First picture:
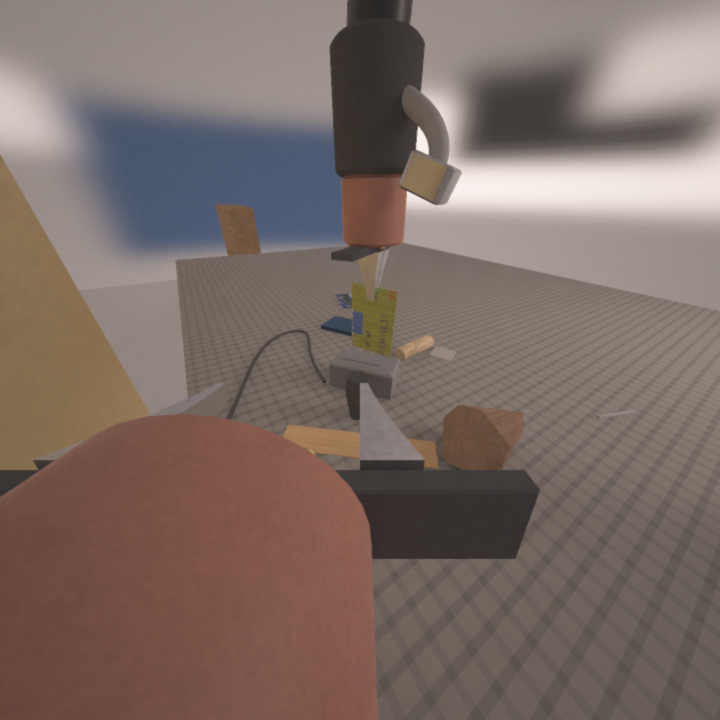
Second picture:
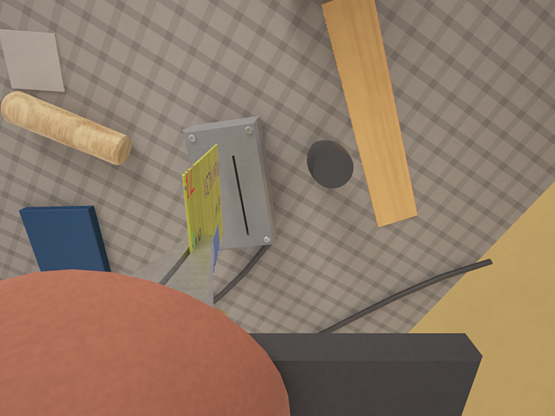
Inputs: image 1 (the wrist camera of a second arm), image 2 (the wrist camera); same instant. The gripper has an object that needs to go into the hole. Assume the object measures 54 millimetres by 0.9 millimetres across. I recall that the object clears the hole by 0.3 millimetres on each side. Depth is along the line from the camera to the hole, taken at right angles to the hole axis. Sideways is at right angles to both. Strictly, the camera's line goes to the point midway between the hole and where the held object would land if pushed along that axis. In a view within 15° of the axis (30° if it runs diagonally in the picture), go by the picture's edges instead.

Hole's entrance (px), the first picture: (360, 362)
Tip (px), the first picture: (370, 351)
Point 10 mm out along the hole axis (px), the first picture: (360, 355)
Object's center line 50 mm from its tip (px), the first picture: (372, 316)
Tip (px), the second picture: (219, 190)
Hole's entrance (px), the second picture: (241, 197)
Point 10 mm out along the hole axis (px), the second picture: (239, 202)
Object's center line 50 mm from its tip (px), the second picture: (208, 219)
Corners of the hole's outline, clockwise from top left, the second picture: (232, 157), (234, 156), (249, 234), (246, 234)
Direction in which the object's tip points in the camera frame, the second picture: [-0.09, -0.31, 0.95]
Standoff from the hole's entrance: 14 mm
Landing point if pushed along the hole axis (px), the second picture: (223, 184)
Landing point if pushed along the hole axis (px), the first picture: (370, 360)
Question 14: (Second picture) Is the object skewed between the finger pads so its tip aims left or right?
Left
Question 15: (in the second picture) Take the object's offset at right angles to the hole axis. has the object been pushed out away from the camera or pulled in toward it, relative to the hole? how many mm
pulled in toward the camera, 3 mm
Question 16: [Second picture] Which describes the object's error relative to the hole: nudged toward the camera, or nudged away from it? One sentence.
It's nudged toward the camera.
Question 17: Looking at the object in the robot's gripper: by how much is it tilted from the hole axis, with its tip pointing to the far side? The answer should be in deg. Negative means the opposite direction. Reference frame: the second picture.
4.7
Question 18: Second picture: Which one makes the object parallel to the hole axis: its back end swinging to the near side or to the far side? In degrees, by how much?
Far side, 4.7°
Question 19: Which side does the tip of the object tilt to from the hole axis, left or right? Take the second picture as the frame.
Left
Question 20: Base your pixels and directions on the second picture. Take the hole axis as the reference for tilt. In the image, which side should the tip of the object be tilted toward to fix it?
Right
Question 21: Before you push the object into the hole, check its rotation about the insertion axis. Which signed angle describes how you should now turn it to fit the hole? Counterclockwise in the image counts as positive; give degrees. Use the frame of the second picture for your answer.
+7.8°
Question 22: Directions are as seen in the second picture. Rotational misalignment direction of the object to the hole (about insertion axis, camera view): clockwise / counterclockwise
clockwise
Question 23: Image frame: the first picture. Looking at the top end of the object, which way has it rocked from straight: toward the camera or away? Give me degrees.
Toward the camera, 5.7°
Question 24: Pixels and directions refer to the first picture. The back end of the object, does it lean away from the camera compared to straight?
No
